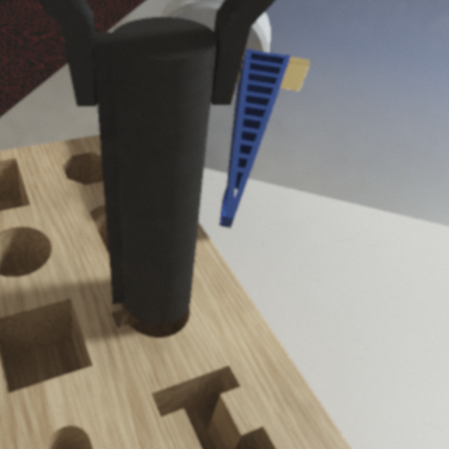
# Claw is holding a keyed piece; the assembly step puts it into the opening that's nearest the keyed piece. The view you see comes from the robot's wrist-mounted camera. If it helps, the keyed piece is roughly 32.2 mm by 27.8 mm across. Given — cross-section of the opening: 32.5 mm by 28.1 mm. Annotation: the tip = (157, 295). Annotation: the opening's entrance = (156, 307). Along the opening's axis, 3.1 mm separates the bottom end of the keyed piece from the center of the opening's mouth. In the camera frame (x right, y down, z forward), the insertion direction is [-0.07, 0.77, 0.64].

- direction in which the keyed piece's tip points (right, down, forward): [0.01, 0.77, 0.64]
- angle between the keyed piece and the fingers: 2°
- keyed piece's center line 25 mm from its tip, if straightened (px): (163, 255)
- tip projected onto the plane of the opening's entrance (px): (156, 300)
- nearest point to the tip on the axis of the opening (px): (157, 302)
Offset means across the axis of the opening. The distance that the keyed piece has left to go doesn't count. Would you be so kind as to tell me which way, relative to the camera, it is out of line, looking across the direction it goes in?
Away from the camera
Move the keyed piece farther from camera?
No
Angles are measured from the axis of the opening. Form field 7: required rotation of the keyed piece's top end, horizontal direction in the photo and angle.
Right, 4°
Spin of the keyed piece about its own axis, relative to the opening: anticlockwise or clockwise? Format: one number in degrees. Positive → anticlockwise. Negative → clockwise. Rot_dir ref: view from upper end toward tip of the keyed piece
-20
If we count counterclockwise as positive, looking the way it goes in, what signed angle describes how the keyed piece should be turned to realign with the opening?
20°
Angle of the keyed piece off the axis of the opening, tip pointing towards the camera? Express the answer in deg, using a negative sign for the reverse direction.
-1
